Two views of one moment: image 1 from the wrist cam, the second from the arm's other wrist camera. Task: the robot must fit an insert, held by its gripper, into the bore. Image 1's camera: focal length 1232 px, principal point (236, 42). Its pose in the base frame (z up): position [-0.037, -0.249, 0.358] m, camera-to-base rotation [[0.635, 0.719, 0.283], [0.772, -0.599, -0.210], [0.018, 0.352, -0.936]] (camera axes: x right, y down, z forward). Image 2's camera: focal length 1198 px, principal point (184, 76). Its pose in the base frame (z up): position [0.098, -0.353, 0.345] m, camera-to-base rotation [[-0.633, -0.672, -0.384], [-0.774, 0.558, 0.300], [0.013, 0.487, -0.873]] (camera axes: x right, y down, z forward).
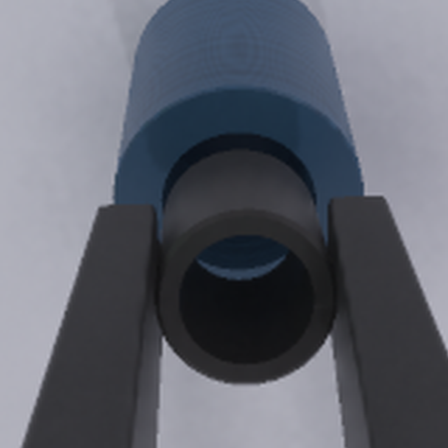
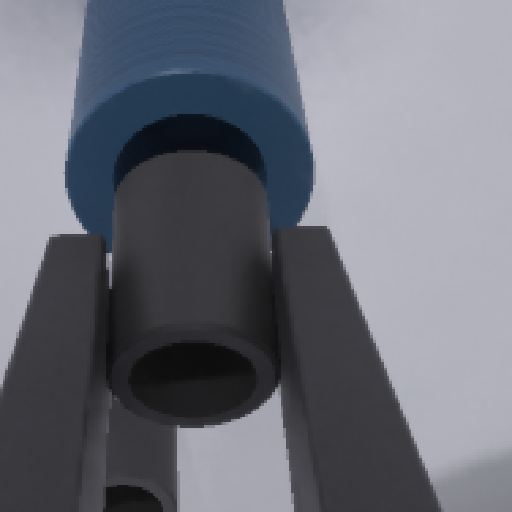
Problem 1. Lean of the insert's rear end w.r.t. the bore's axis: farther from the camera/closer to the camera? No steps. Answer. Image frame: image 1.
Closer
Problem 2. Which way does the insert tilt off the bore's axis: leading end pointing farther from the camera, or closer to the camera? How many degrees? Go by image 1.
Farther, 12°
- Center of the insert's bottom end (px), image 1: (239, 225)
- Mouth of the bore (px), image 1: (238, 202)
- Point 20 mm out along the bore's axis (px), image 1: (242, 281)
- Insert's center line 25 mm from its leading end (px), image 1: (246, 293)
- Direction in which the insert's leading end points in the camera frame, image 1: [-0.03, -0.15, 0.99]
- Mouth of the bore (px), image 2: (190, 179)
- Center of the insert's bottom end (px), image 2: (190, 205)
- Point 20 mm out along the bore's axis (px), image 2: (192, 272)
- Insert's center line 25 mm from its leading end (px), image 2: (192, 364)
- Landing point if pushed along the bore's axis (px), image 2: (190, 179)
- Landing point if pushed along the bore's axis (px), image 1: (238, 203)
